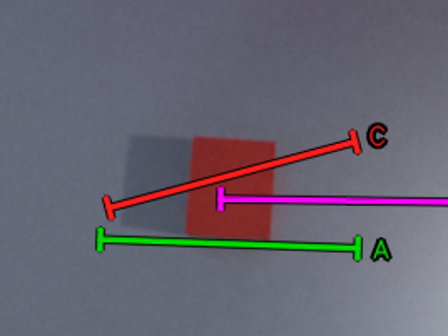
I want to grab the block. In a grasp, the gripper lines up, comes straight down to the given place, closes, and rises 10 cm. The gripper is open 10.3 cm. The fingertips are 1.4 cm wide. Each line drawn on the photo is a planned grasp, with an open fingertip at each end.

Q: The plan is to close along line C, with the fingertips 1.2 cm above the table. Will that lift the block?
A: Yes.
